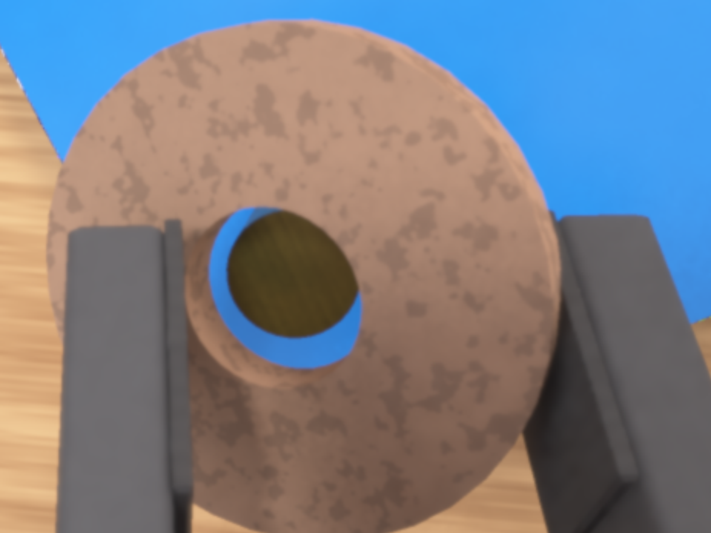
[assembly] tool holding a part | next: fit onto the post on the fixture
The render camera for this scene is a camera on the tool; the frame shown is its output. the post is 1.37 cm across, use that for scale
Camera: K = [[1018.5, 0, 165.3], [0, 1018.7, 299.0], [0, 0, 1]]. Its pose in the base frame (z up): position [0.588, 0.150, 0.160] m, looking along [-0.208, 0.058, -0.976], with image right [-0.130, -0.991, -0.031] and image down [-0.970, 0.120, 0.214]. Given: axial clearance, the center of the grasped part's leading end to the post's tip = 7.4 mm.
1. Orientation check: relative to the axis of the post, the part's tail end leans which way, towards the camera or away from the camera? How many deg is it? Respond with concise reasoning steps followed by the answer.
Leading end at (291, 283)
10 mm back along its center line: (249, 315)
If it were straight, that would be at (279, 316)
The difference has a component of 9.7 px away from the camera
At about 11.02 px/mm, that's 9.7 / 11.02 = 0.9 mm
Its tail end leans asin(0.9 / 10) = 5° that way, so its leading end points towards the camera
=> away, 5°
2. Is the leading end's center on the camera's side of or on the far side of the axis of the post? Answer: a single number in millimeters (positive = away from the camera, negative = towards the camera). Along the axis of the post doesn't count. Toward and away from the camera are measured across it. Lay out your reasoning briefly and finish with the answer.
Leading end at (291, 283), post at (292, 275)
Gap along the axis ≈ 7.4 mm
Pushed straight on, it lands at (298, 262)
Its miss has a component of 14.4 px towards the camera
Scale that way ≈ 9.5 px/mm
Offset = 14.4 / 9.5 = 1.5 mm
=> -1.5
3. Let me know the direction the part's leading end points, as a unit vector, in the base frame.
[0.04, -0.45, -0.89]
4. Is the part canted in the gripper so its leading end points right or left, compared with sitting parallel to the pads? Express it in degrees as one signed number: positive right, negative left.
29
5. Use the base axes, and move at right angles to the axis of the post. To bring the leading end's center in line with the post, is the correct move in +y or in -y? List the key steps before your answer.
Move right ≈ -0.1 mm, along [-0.42, -0.89, 0.15]
Move away from the camera ≈ 1.5 mm, along [-0.90, 0.40, -0.15]
y: -0.1 × -0.89 + 1.5 × 0.4 = 0.7 mm
=> +y
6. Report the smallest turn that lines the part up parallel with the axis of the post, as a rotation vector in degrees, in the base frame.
[15, -1, 1]
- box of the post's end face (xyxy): [226, 209, 360, 338]
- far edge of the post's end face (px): (271, 334)
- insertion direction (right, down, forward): [0.22, -0.30, 0.93]
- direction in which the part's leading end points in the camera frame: [0.46, -0.29, 0.84]
